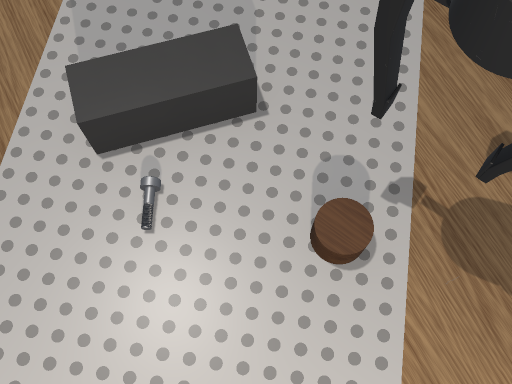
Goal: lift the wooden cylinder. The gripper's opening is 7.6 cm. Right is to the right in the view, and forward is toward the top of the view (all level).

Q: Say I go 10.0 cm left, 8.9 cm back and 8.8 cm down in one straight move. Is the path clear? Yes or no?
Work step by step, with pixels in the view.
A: Path of the gripper's tip: [433, 138] to [287, 287]
Height above the table: 13.3 cm to 4.5 cm
Nothing is in the way.
Answer: Yes
